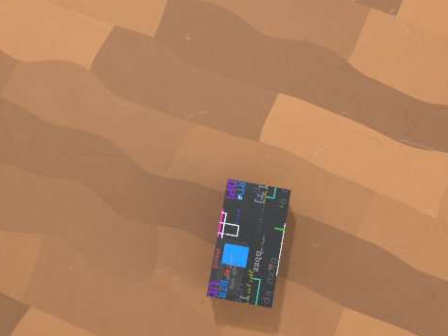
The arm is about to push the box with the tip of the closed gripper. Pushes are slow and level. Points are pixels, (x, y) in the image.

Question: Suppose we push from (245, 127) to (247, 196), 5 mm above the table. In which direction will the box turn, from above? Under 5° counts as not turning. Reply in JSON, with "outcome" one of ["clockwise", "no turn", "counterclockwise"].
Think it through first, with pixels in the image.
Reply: In the image, it goes mostly down.
The center of mass is at (248, 241).
The push's line passes through the center of mass.
Pushing down, through the center of mass, slides it with almost no turn.
Answer: {"outcome": "no turn"}
